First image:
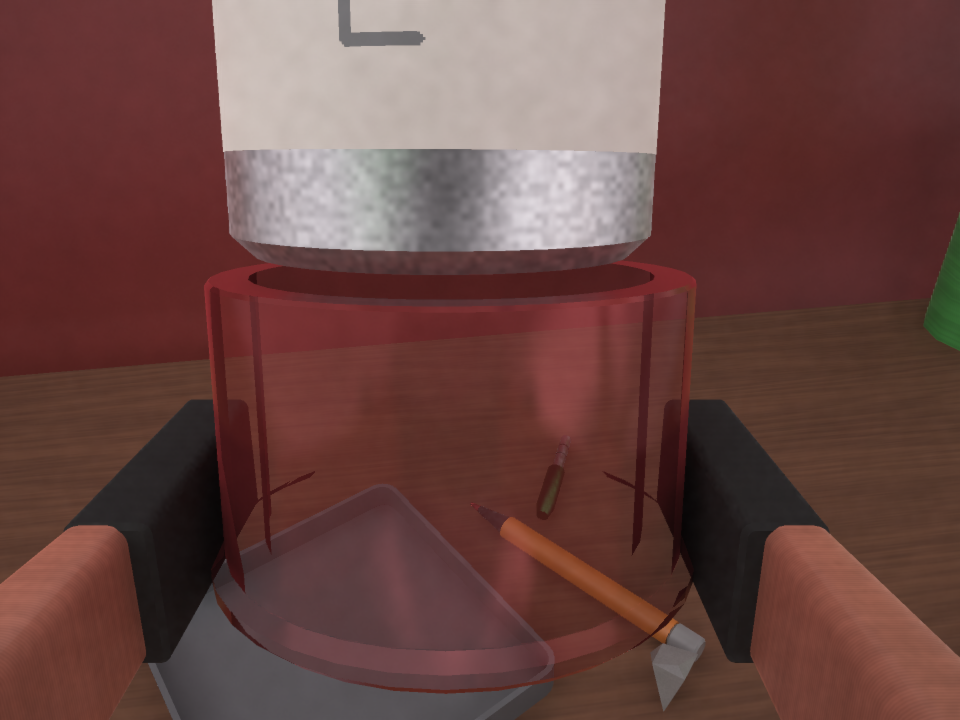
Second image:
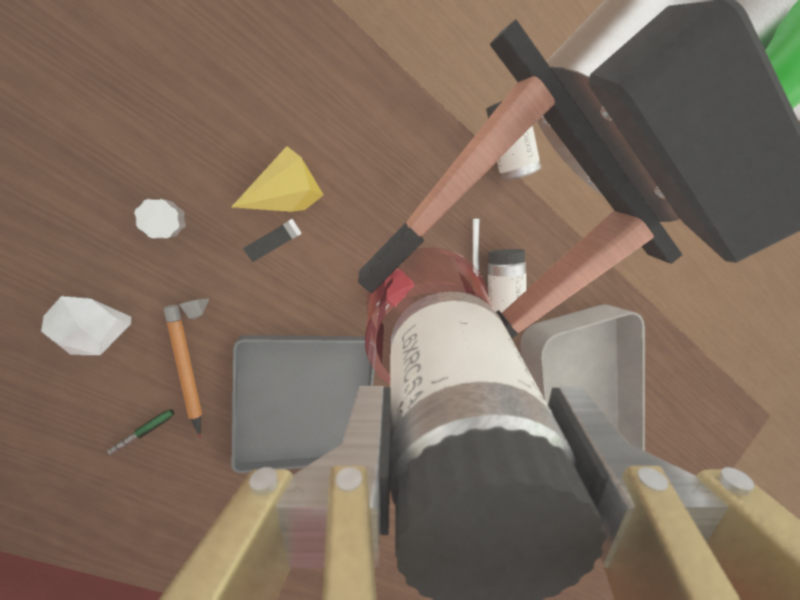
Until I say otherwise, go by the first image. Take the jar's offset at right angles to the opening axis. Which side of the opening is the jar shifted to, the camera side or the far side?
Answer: The camera side, 5.7 mm.
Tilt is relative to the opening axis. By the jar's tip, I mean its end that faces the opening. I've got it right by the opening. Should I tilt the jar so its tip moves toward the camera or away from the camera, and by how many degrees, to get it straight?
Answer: Tip toward the camera, 1.5°
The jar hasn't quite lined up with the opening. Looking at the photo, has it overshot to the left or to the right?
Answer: It has overshot to the left.
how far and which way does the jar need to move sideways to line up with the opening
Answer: 1.0 mm right
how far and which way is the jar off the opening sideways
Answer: 1.0 mm left
